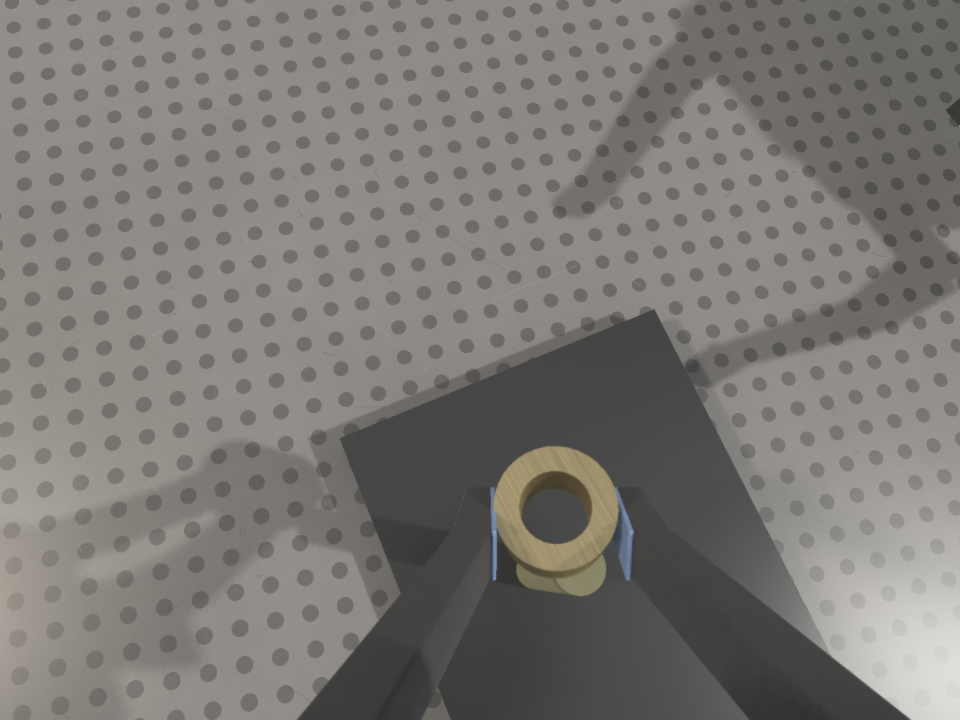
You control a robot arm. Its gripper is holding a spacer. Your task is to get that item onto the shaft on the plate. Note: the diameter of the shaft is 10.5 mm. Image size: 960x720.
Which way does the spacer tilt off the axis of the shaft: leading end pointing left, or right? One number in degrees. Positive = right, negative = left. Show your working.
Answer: Leading end at (554, 521)
10 mm back along its center line: (555, 513)
If it were straight, that would be at (563, 517)
The difference has a component of 7.8 px left
At about 5.48 px/mm, that's 7.8 / 5.48 = 1.4 mm
Its rear end leans asin(1.4 / 10) = 8° that way, so its leading end points right
Answer: +8

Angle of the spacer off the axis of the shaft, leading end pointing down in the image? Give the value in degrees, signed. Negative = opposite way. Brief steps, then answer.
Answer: Leading end at (554, 521)
10 mm back along its center line: (555, 513)
If it were straight, that would be at (563, 517)
The difference has a component of 4.4 px up in the image
At about 5.62 px/mm, that's 4.4 / 5.62 = 0.8 mm
Its rear end leans asin(0.8 / 10) = 5° that way, so its leading end points down in the image
Answer: +5

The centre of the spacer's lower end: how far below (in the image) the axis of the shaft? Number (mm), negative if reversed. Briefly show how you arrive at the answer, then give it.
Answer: Leading end at (554, 521), shaft at (579, 567)
Gap along the axis ≈ 3.9 mm
Pushed straight on, it lands at (551, 522)
Its miss has a component of 45.3 px up in the image
Scale that way ≈ 5.22 px/mm
Offset = 45.3 / 5.22 = 8.7 mm
Answer: -8.7
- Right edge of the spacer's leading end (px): (610, 520)
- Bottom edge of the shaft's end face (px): (580, 595)
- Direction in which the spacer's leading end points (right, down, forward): [0.08, 0.34, 0.94]
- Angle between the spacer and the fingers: 36 degrees
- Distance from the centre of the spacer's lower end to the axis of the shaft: 10.2 mm
